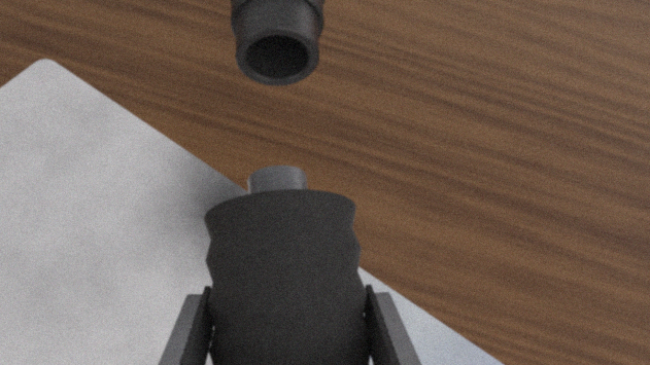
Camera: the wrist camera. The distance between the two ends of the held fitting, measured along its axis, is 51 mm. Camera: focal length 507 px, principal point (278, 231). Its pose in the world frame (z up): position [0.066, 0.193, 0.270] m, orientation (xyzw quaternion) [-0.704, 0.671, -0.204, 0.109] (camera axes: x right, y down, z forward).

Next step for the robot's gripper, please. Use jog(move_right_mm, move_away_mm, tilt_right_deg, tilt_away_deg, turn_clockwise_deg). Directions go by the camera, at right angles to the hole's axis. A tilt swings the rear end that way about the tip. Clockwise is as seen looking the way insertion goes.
jog(0.2, -3.3, -4, -7, 0)
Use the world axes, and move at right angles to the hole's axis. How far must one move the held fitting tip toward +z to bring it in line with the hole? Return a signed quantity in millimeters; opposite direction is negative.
3
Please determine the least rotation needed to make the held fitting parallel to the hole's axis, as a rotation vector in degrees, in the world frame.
[0, 6, -5]
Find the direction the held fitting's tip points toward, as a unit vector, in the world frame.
[0.98, 0.11, 0.15]
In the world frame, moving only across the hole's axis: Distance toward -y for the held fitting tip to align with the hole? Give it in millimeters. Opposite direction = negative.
0
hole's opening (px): (277, 59)
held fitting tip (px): (277, 176)
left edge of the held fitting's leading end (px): (249, 178)
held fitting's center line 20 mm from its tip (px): (284, 264)
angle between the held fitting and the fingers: 53.1°
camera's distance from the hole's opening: 12.8 cm
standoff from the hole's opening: 30 mm
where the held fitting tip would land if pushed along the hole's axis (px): (276, 69)
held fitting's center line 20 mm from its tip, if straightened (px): (277, 261)
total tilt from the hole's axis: 7.9°
